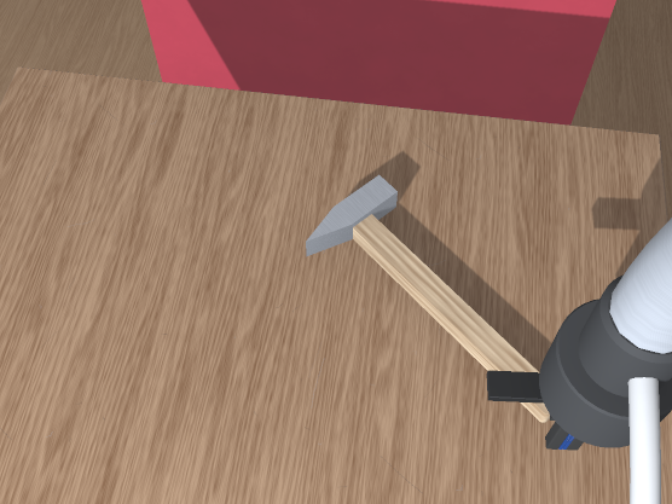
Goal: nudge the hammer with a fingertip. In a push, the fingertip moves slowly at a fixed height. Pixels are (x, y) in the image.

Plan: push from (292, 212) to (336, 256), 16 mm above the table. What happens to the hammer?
It slides, and turns counterclockwise by about 35° (seen from above).
